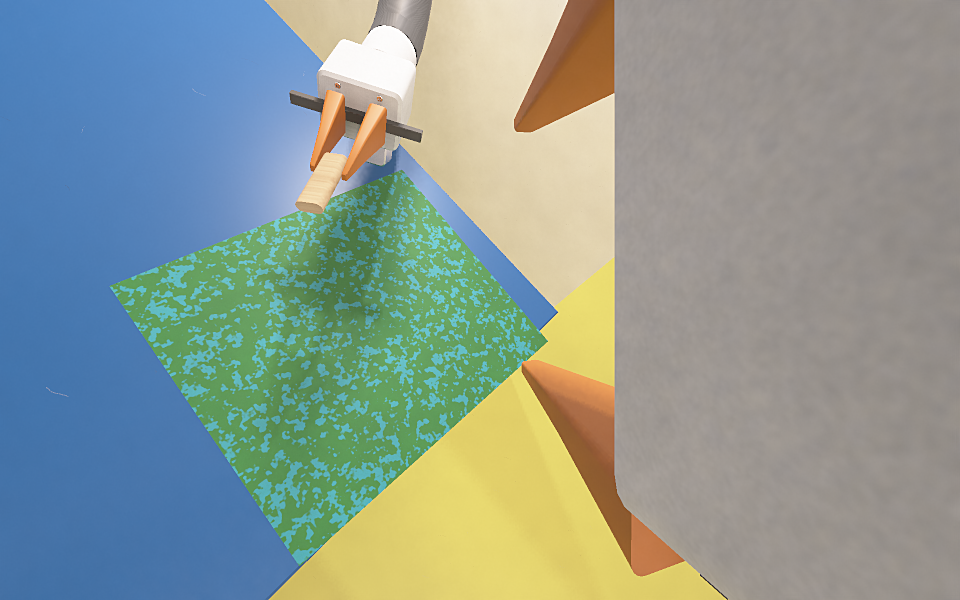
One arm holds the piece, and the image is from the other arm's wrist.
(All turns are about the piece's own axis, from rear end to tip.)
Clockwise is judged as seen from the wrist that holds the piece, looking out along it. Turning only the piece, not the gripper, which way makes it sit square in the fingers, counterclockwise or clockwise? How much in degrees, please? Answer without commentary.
Counterclockwise, 13 degrees
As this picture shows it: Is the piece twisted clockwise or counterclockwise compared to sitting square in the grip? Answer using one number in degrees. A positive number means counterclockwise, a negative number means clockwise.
13
